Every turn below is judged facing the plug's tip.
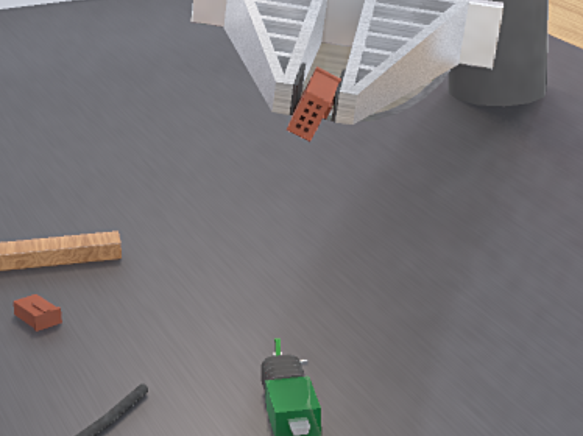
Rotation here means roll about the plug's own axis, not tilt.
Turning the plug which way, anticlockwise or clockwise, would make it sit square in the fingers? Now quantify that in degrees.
anticlockwise, 19 degrees
